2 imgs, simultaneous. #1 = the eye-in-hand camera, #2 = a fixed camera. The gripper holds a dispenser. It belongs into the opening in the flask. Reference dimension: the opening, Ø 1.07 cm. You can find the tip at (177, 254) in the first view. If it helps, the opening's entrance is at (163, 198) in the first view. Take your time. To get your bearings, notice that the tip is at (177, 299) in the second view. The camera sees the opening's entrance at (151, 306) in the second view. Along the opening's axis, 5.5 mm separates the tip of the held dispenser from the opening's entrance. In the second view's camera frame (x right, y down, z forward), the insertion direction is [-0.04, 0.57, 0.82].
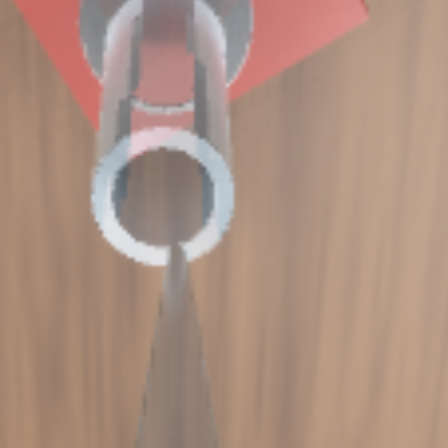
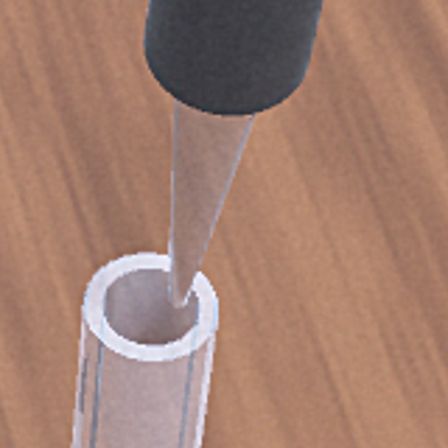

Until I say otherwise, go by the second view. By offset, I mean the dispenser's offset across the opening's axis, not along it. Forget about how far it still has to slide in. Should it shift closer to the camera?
No

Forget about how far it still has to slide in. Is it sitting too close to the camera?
Yes

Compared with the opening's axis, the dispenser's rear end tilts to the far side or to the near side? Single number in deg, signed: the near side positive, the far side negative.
6

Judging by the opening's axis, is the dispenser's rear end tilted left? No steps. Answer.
No

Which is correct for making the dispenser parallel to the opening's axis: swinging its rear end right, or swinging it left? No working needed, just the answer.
Left
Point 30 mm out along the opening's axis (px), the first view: (161, 333)
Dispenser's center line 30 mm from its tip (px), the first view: (177, 433)
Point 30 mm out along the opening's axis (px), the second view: (170, 128)
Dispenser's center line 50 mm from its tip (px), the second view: (230, 27)
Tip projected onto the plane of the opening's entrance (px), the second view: (173, 330)
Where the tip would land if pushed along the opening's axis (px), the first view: (177, 232)

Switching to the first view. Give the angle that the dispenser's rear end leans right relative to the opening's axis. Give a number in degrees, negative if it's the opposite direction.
0
